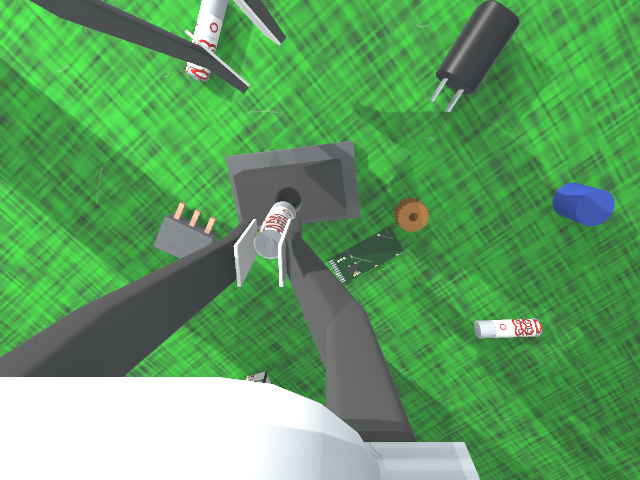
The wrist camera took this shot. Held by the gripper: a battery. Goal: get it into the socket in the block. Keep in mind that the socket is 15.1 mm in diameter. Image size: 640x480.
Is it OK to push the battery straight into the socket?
Yes. It's lined up and straight, so push it straight in.
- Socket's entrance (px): (289, 200)
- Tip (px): (283, 213)
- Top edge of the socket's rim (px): (288, 189)
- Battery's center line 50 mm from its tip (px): (270, 243)
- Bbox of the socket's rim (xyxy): [277, 189, 300, 211]
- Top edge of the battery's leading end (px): (282, 201)
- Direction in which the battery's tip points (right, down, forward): [-0.01, -0.32, 0.95]
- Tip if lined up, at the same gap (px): (283, 213)
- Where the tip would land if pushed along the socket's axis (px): (289, 200)
